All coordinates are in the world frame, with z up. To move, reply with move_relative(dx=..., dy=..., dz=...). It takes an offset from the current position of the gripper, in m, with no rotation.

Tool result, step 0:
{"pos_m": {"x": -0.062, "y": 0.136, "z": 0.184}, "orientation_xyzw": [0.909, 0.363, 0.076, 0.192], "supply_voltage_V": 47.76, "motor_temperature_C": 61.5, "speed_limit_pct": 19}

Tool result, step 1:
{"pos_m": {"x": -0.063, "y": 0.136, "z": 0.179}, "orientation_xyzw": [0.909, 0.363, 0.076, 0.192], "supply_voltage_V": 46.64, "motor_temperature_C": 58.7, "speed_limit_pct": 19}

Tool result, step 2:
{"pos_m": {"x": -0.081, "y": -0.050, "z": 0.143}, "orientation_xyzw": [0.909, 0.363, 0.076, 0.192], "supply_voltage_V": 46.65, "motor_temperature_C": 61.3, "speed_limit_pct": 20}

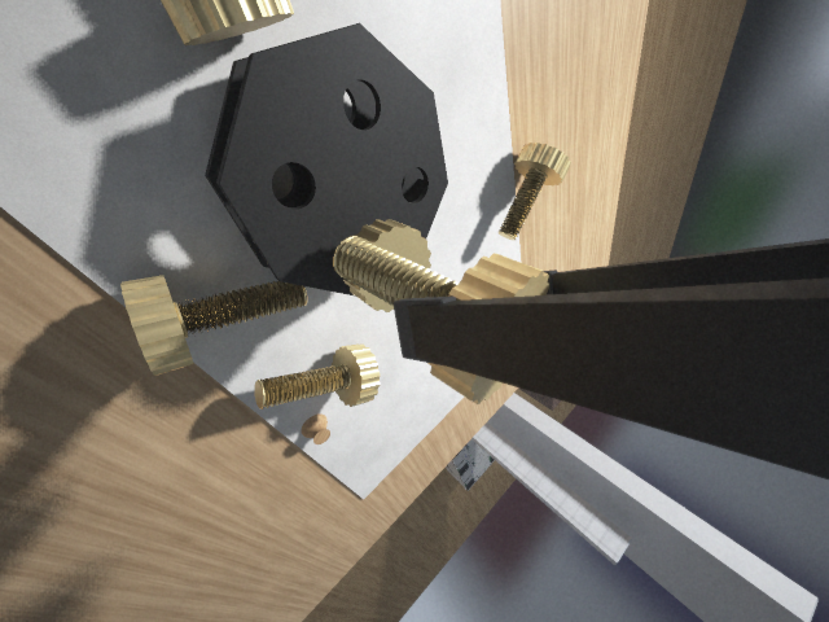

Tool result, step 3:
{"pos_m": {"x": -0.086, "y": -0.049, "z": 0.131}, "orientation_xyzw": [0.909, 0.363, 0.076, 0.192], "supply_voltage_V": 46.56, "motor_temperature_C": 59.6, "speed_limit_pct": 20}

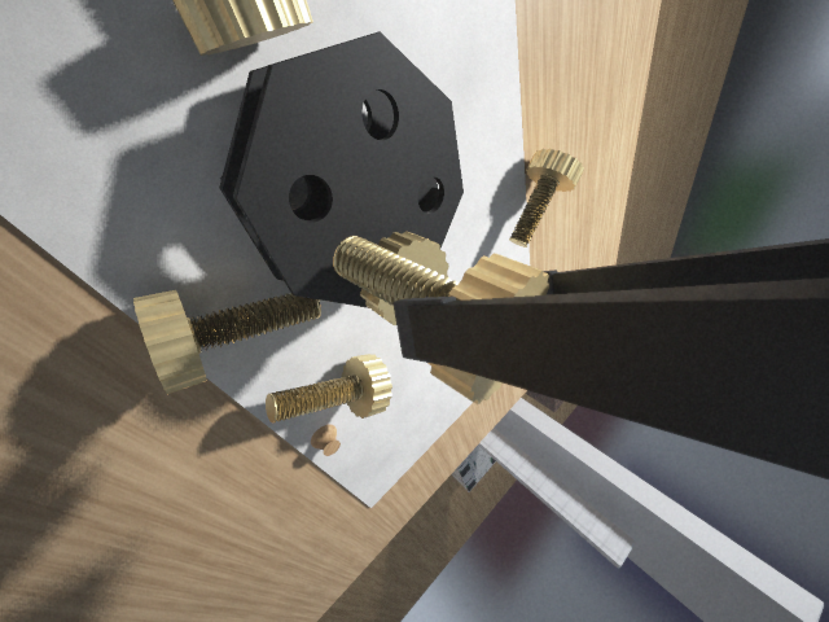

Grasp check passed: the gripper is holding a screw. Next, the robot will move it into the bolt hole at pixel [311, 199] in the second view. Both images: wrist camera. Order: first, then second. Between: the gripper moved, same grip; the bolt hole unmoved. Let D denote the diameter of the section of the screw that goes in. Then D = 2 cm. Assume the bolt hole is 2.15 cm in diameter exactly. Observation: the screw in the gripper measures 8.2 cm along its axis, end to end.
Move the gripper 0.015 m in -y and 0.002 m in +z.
move_relative(dx=0.000, dy=-0.015, dz=0.002)
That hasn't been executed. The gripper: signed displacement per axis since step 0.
{"x": -0.024, "y": -0.185, "z": -0.053}
